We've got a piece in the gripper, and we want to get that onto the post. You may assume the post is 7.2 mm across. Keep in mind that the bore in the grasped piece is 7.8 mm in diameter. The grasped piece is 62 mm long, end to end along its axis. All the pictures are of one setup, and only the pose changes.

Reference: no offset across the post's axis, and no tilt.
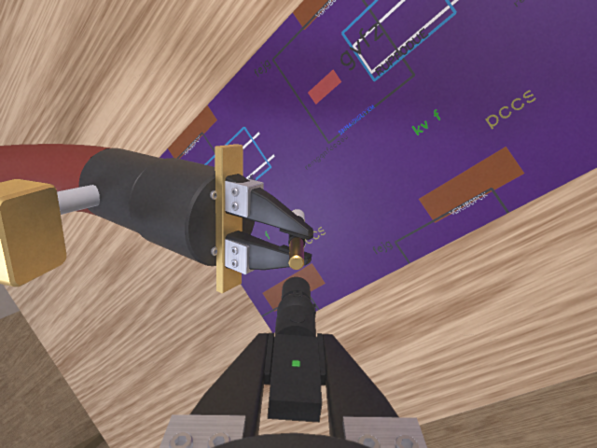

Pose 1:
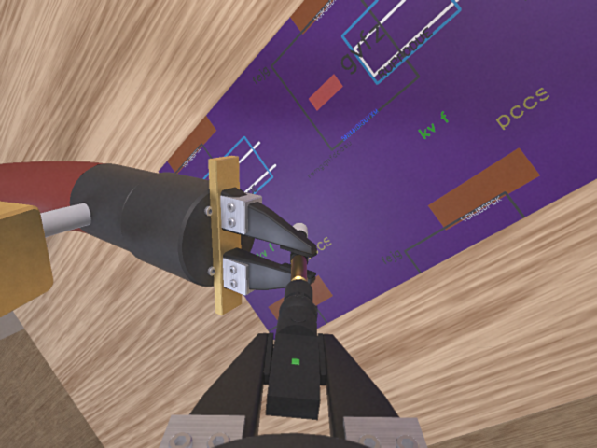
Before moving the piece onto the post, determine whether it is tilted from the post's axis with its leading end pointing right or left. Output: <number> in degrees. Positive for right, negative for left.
1
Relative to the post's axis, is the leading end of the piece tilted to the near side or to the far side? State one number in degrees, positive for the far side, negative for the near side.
1
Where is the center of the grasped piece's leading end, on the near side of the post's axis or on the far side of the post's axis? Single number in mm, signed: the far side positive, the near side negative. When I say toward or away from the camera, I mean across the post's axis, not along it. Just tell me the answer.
0.1
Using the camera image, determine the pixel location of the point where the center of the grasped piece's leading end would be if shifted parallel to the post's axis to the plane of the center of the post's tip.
(298, 285)
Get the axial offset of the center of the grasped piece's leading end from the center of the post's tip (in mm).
5.4 mm

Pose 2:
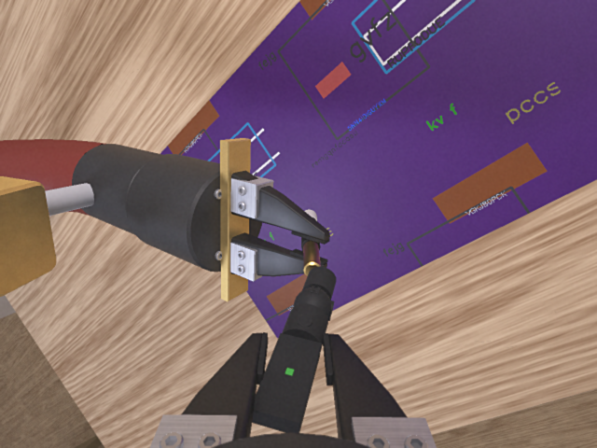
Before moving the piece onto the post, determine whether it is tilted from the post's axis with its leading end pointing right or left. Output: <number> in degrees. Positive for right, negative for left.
16
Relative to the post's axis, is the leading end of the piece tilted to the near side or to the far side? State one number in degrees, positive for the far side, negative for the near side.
-10
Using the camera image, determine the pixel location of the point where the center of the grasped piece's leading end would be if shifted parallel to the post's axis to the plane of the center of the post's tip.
(321, 270)
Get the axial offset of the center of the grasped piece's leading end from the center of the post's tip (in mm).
6.0 mm

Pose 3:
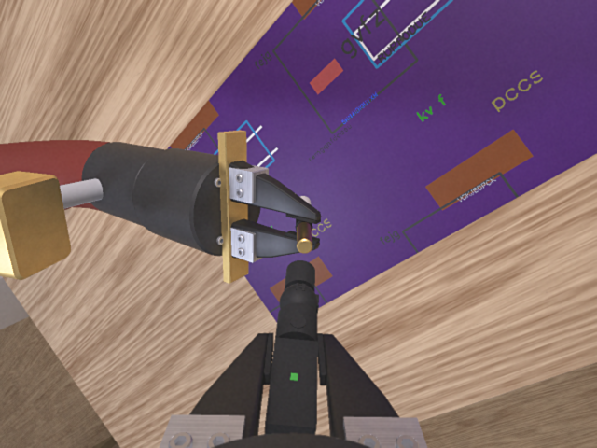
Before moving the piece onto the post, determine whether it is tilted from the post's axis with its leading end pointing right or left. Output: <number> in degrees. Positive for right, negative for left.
3
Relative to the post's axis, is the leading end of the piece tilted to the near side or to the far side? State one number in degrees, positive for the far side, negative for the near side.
-16
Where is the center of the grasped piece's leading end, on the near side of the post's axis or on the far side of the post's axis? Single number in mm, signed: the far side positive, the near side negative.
-0.1
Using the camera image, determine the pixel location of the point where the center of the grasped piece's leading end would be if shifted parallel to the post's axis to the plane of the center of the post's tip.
(300, 246)
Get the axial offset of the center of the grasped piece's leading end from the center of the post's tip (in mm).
23.1 mm
